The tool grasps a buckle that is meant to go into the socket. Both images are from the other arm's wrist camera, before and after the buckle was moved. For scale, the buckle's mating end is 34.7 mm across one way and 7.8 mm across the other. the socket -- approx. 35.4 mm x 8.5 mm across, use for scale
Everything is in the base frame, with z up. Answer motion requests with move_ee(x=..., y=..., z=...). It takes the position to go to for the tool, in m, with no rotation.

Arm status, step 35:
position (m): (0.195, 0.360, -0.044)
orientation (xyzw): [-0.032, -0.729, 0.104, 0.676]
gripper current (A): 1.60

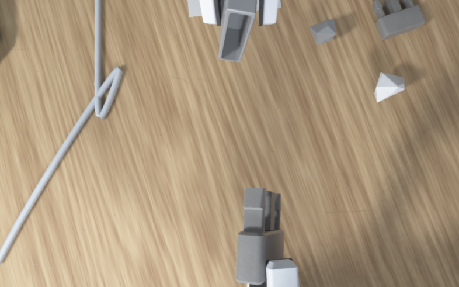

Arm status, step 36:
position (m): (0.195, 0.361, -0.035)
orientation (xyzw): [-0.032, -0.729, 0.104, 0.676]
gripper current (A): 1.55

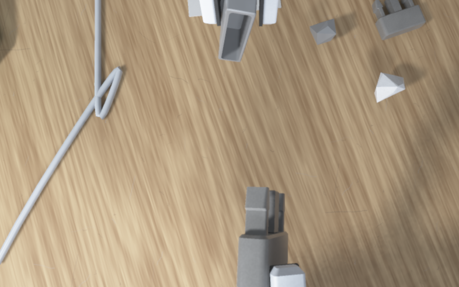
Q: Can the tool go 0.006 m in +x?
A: move_ee(x=0.201, y=0.361, z=-0.035)
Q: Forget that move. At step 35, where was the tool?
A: (0.195, 0.360, -0.044)
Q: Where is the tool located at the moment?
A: (0.195, 0.361, -0.035)
